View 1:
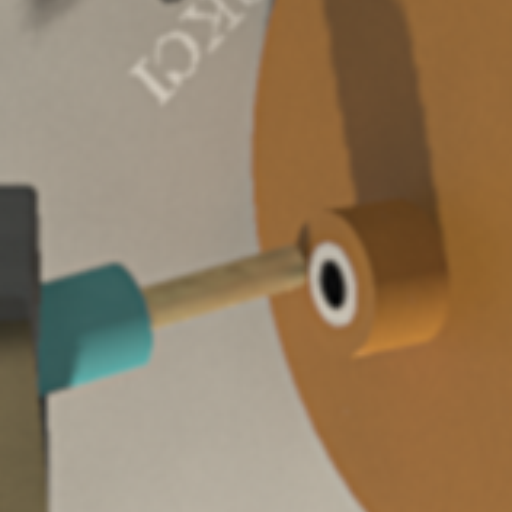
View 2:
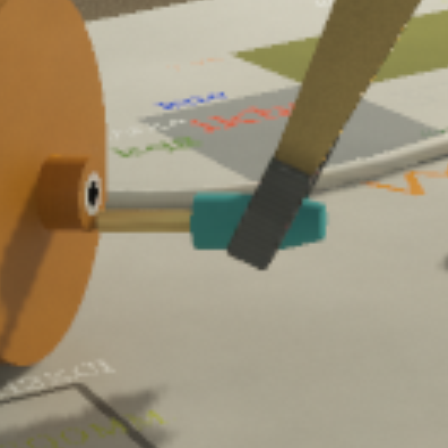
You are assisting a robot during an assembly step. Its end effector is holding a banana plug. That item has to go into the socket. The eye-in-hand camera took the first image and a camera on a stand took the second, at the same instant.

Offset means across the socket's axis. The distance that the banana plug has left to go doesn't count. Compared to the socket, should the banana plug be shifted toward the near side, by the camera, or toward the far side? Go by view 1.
Toward the near side, 4.6 mm.

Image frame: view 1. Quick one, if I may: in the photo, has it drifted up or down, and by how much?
Up, 2.4 mm

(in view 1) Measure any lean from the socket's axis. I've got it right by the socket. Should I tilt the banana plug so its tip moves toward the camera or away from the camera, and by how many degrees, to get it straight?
Tip away from the camera, 3°

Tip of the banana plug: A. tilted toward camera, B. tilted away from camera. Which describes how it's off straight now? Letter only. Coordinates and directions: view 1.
A

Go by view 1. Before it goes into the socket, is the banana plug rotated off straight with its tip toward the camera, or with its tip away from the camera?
It's rotated with its tip toward the camera.

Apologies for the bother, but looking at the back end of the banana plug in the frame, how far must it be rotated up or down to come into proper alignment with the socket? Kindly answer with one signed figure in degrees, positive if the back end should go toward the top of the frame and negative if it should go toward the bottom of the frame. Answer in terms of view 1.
+5°
